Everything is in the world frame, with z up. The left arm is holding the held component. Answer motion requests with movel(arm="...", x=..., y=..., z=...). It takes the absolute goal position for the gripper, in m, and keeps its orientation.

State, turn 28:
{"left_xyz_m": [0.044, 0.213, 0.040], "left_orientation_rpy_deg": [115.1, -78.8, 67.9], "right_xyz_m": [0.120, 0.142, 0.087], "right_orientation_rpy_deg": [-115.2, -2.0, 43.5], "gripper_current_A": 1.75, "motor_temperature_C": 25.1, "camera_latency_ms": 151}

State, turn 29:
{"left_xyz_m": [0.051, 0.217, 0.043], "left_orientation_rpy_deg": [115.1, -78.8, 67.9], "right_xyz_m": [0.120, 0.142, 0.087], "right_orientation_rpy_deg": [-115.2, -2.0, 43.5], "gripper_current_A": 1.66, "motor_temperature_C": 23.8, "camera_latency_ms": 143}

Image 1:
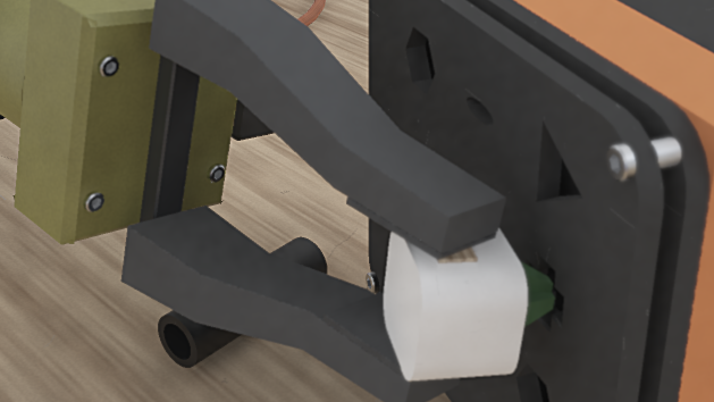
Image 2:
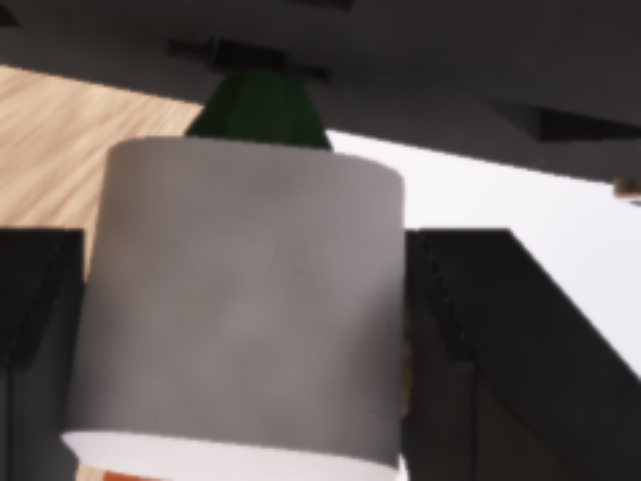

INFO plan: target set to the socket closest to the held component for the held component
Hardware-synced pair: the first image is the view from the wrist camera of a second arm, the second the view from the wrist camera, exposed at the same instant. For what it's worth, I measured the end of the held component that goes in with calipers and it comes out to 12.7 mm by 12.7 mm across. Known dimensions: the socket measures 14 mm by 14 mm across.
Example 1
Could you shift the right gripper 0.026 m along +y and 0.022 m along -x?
movel(arm="right", x=0.098, y=0.168, z=0.087)
